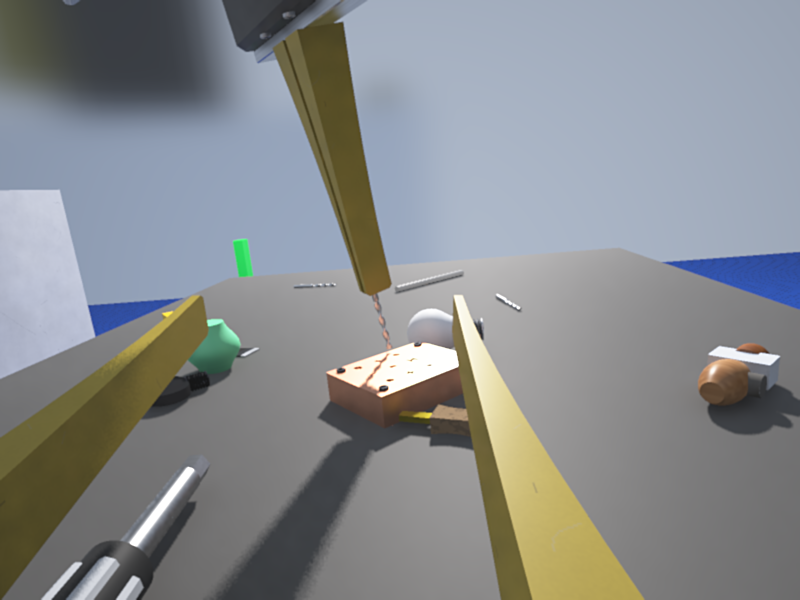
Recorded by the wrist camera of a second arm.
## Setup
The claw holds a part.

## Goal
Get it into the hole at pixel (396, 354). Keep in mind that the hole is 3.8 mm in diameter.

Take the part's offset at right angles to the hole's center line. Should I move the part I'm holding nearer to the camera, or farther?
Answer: I should move it nearer.
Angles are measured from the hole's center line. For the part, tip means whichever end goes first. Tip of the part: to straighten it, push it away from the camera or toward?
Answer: Toward
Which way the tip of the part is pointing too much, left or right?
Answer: It points too much to the right.
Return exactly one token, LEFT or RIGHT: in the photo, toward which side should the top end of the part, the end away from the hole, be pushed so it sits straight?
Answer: RIGHT
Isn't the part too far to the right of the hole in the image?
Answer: No
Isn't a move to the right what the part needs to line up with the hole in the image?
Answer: Yes
